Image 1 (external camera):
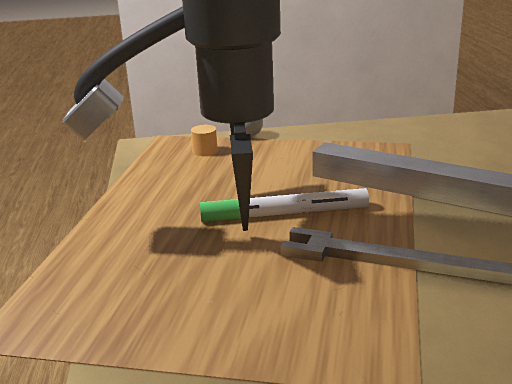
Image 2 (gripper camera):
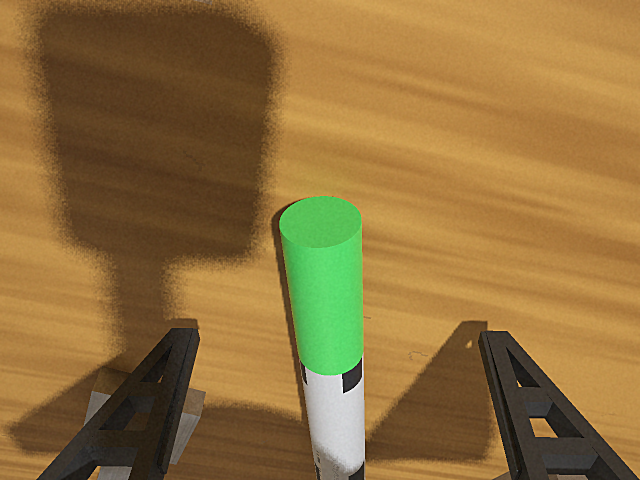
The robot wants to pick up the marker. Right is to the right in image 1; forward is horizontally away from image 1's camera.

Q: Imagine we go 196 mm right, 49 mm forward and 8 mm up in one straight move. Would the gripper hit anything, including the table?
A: Yes.
